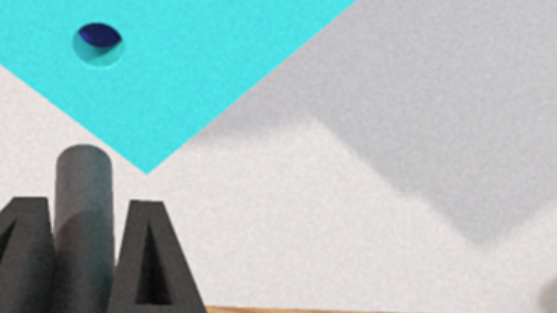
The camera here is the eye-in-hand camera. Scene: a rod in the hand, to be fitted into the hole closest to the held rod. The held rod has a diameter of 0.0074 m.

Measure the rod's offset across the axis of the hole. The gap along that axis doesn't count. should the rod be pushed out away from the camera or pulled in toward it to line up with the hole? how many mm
pulled in toward the camera, 1 mm

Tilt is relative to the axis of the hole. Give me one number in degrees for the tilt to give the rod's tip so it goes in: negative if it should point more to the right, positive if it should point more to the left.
-4°

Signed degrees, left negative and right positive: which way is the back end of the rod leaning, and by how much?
+4°

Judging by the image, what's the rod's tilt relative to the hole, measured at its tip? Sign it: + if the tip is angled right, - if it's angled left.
-4°
